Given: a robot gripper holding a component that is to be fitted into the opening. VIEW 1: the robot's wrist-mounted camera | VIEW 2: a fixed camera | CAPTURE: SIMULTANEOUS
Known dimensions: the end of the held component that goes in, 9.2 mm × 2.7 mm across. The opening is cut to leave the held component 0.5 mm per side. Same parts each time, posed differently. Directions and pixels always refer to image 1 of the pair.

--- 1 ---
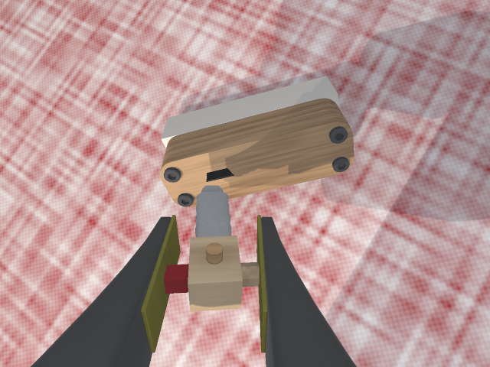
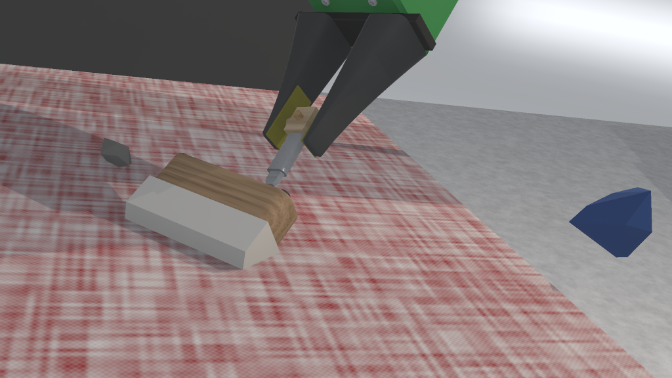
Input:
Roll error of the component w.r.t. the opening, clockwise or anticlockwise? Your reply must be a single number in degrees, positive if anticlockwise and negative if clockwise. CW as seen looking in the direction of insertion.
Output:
-17
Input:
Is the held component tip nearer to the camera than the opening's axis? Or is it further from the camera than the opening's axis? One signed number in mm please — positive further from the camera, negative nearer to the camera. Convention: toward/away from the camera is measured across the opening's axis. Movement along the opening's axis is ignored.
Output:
0.9
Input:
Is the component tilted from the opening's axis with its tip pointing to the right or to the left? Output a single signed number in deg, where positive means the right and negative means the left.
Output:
-3
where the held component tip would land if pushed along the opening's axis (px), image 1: (212, 176)

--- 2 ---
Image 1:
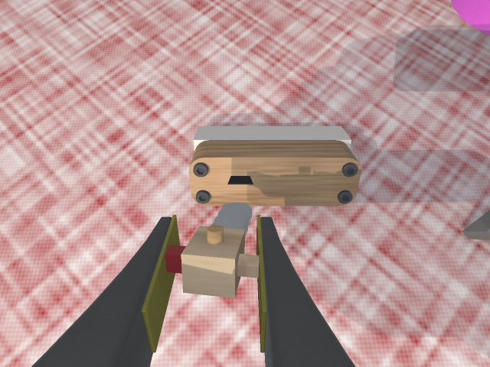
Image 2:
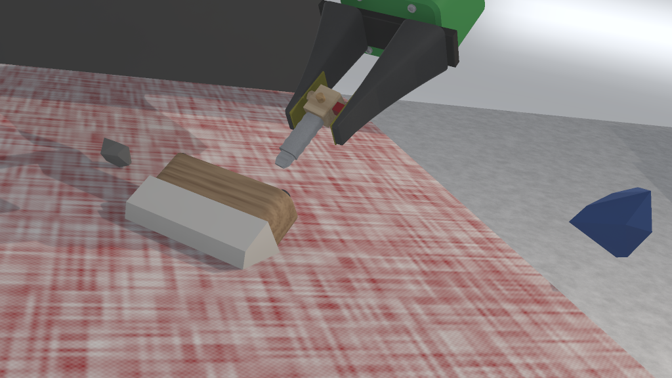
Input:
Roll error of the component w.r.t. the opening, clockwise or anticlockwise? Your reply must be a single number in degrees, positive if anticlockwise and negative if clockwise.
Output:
0
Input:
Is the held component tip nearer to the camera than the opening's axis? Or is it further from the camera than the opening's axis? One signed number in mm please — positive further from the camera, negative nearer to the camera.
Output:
-0.3
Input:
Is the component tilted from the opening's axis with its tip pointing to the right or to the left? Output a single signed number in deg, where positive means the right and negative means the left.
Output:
9
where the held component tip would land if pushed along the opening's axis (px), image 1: (240, 179)
